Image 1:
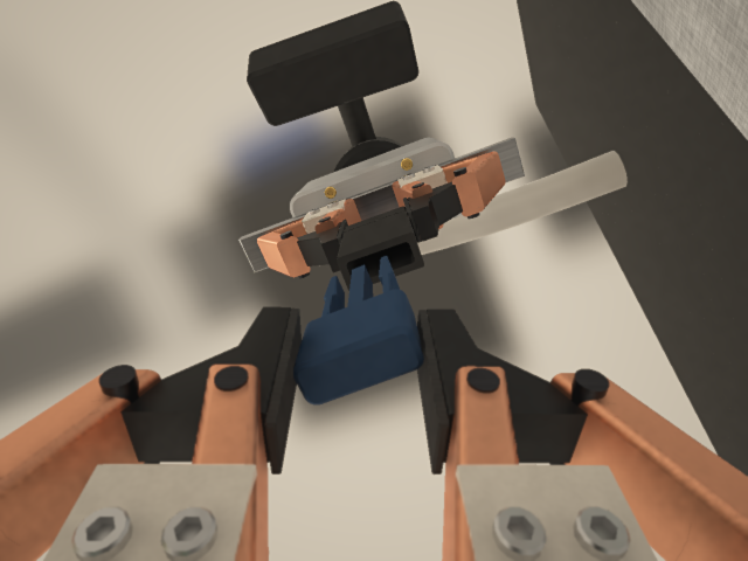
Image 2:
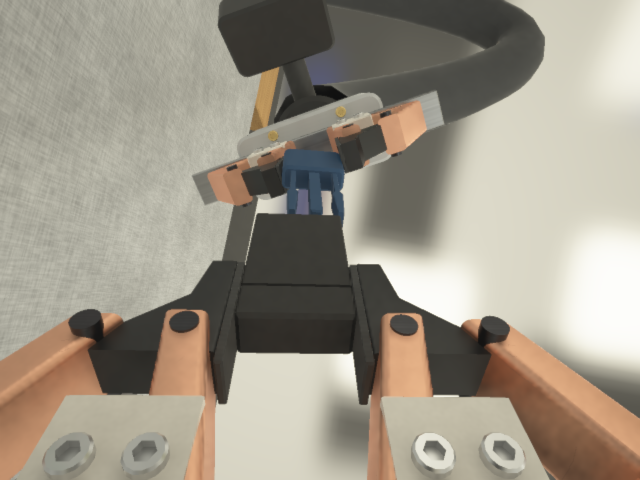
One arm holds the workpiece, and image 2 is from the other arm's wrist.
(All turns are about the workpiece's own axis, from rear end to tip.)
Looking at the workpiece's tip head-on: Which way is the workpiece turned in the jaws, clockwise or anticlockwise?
clockwise
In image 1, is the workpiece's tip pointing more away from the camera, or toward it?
away
